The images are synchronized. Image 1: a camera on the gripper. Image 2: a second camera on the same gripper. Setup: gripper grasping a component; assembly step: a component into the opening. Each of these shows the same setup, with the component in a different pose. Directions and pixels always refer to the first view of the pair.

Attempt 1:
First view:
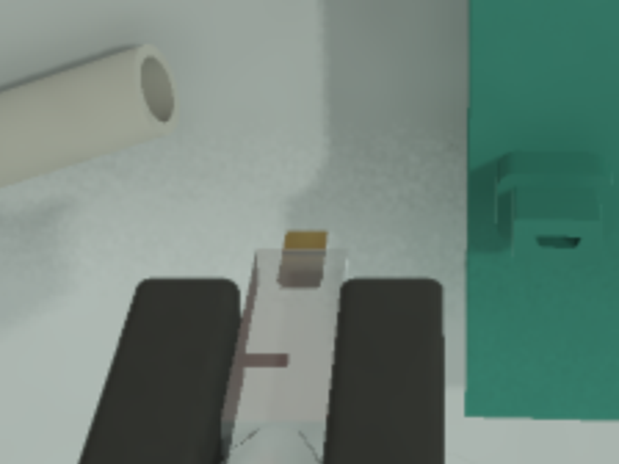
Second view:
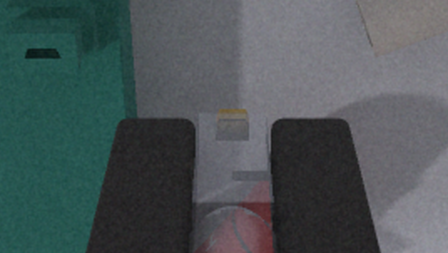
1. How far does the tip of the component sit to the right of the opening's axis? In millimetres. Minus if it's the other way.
-30.0
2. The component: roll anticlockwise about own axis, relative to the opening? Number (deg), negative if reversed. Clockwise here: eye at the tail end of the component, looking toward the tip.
0

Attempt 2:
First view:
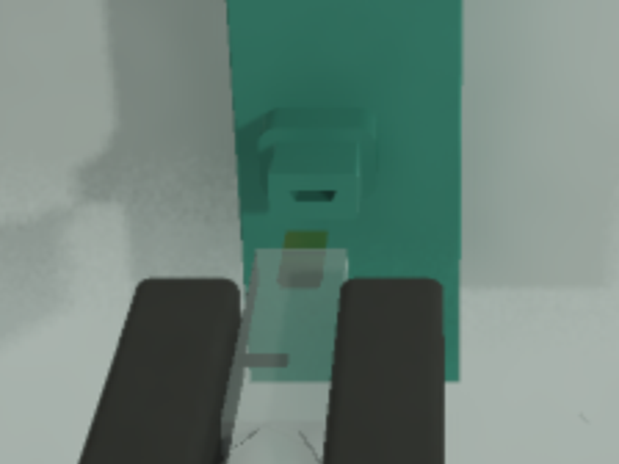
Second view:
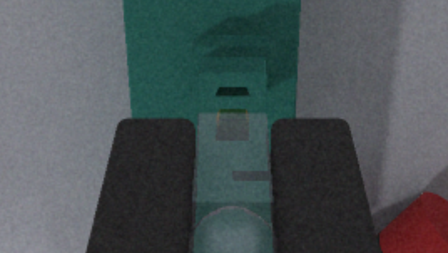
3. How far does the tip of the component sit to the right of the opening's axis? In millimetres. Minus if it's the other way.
0.0
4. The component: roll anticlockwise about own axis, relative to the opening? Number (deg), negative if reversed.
0

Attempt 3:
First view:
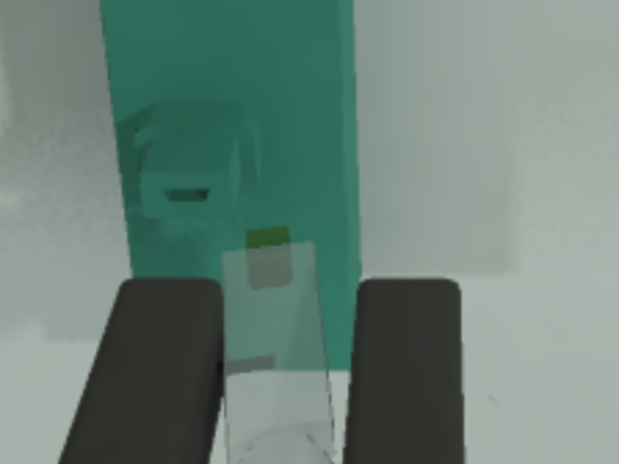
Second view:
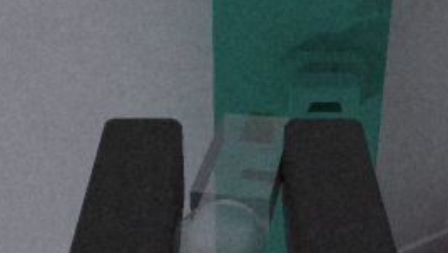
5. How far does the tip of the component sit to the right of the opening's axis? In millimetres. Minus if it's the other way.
10.2
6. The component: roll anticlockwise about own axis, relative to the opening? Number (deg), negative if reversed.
0

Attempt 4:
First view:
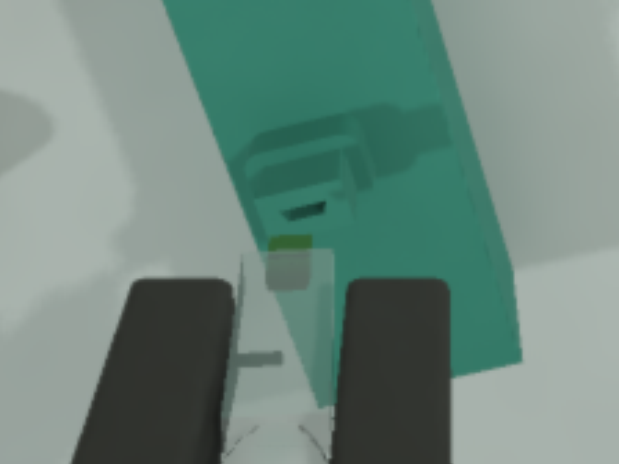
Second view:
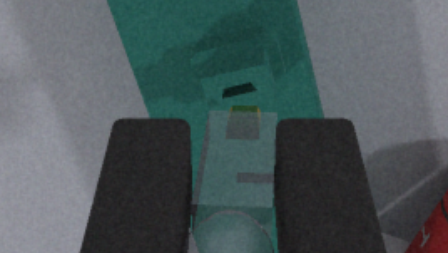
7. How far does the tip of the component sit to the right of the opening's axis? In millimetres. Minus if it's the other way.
-1.2
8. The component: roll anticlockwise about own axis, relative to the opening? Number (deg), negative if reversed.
-15
